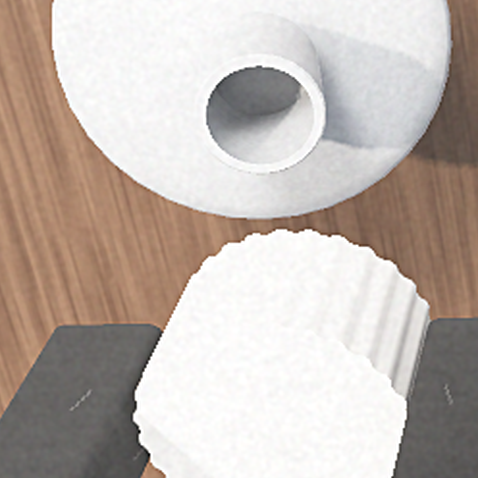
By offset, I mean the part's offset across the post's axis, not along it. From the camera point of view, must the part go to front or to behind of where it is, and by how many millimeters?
To behind, 1.1 mm
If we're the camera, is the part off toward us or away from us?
toward us
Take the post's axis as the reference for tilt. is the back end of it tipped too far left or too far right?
left
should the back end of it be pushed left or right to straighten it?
right
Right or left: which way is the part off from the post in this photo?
It's off to the right.
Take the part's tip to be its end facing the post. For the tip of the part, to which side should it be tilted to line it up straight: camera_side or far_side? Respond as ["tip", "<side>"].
["tip", "far_side"]
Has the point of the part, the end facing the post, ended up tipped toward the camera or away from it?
Toward the camera
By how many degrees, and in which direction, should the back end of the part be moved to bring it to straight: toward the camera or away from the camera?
10°, toward the camera
